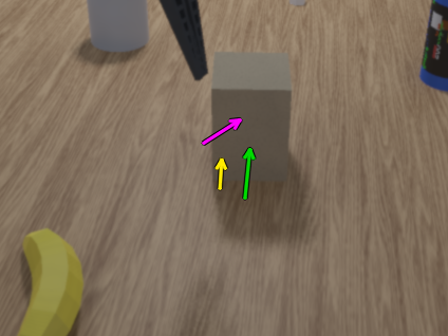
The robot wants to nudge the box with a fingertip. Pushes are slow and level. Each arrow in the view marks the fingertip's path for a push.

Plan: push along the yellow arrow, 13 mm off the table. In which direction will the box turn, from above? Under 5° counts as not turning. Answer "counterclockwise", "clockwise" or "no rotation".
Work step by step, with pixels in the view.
The push goes from [219, 188] to [221, 159].
In the view, it goes mostly up.
The center of mass is at [250, 116]. Projected to the push's height, it's at [249, 146].
The push's line passes left of the center of mass.
Pushing up, left of the center of mass, turns it clockwise.
Answer: clockwise
